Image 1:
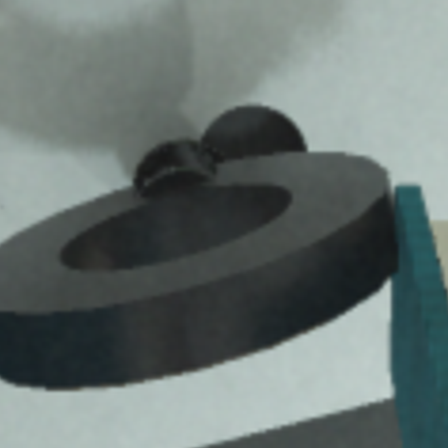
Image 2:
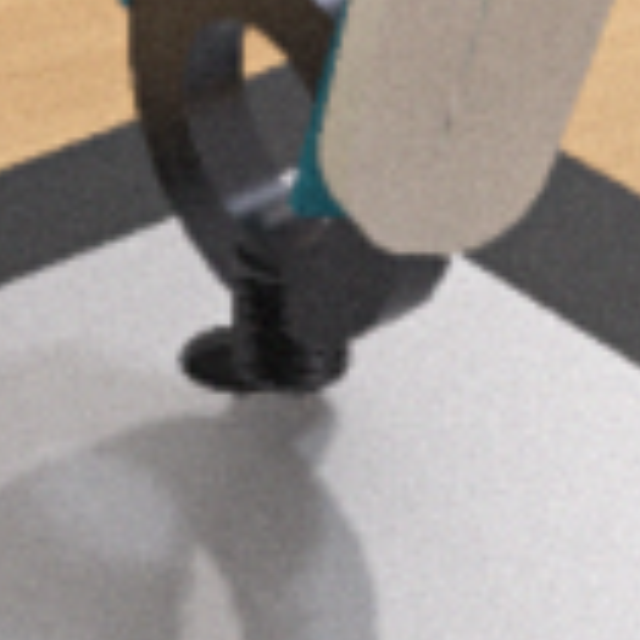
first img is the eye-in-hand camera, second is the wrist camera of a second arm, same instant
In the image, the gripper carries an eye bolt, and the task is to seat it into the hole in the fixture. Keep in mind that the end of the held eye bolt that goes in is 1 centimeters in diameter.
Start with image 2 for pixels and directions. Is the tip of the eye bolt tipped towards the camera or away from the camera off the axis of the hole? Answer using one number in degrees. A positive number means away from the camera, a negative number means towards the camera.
0.8

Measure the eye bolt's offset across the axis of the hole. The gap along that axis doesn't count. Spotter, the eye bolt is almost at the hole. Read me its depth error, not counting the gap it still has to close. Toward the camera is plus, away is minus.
+5.2 mm
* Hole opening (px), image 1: (252, 160)
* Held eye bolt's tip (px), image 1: (184, 190)
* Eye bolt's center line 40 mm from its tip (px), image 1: (185, 330)
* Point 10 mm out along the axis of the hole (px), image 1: (258, 188)
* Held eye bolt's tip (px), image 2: (292, 362)
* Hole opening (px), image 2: (241, 358)
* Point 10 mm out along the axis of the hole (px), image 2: (238, 258)
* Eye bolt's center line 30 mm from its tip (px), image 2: (284, 46)
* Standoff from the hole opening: 0.30 cm
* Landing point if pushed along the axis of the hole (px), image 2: (293, 392)
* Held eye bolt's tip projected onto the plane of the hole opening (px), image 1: (184, 181)
